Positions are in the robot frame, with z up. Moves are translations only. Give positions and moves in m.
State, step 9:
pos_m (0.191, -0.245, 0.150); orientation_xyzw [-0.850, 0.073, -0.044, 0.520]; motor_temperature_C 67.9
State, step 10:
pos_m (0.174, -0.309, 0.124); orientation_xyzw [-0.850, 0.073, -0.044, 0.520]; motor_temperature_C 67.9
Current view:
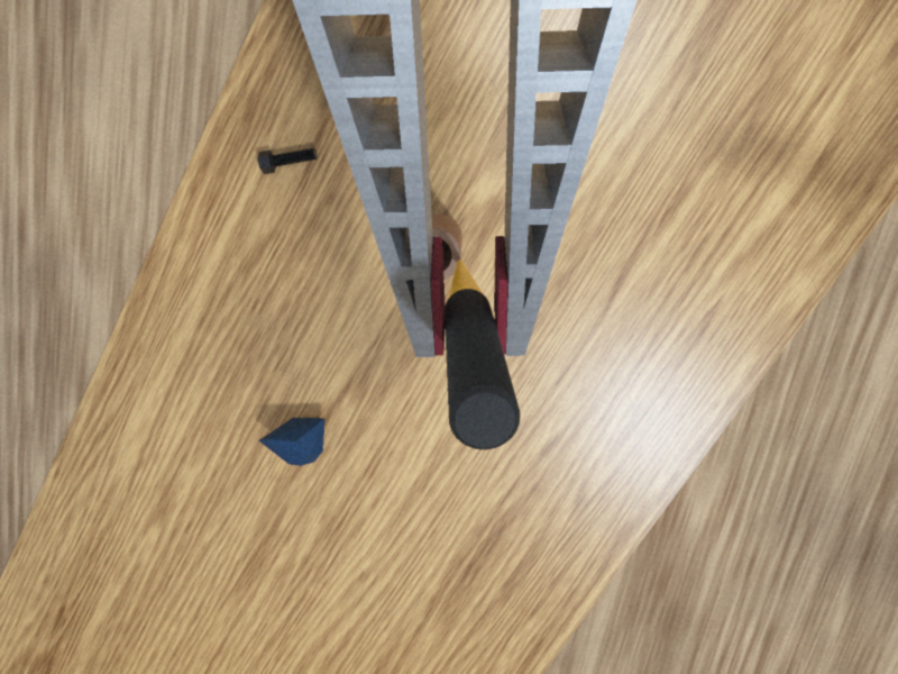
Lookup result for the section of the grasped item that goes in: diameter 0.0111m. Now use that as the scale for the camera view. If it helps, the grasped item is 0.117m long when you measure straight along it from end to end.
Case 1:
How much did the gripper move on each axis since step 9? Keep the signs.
(-0.017, -0.064, -0.026)
